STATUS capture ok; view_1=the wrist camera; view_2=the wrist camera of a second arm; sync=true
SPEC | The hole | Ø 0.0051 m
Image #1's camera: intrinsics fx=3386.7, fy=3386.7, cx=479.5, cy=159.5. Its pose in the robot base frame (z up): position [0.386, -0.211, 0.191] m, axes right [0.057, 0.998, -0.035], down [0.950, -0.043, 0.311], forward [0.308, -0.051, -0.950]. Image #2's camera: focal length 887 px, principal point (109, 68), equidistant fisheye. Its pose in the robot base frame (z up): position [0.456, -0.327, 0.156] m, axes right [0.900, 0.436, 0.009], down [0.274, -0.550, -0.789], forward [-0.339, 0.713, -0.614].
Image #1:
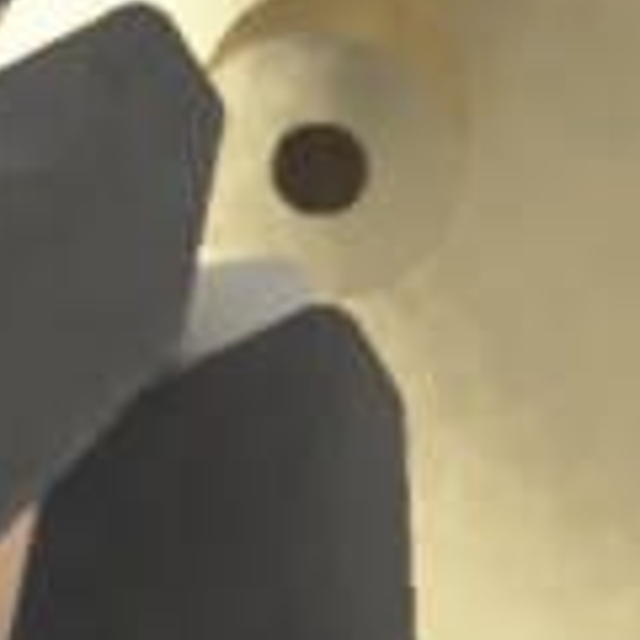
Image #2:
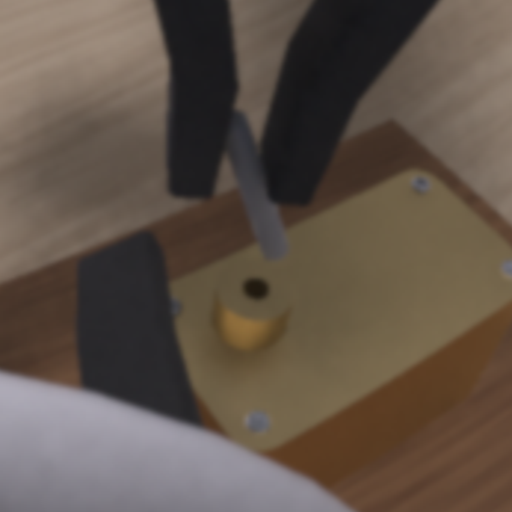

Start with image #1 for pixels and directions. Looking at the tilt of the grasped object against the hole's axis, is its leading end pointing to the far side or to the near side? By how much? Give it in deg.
15° to the far side
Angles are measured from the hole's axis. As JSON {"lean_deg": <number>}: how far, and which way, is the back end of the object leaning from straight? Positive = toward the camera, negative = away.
{"lean_deg": 15}
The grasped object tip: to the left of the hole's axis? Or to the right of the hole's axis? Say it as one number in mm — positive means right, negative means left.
-0.6
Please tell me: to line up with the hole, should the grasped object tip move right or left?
Right
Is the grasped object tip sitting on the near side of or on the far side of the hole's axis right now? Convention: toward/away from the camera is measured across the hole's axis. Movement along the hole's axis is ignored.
Far side
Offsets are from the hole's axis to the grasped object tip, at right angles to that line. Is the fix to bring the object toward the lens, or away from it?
Toward the lens, 2.6 mm.
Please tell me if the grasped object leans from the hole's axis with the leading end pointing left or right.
Right
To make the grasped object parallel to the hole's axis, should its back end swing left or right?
Right
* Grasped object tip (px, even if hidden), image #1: (270, 305)
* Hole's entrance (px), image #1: (319, 169)
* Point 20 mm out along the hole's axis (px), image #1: (283, 309)
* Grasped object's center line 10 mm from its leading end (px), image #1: (212, 315)
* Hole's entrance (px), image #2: (255, 288)
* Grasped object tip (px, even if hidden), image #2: (276, 251)
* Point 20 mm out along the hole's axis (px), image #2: (271, 213)
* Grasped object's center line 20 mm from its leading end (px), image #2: (249, 171)
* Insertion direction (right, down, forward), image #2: [-0.01, 0.79, 0.61]
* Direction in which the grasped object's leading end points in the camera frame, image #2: [0.33, 0.75, 0.58]
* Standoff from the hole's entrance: 13.1 mm
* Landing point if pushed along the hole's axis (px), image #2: (265, 298)
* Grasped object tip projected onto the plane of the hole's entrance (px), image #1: (295, 214)
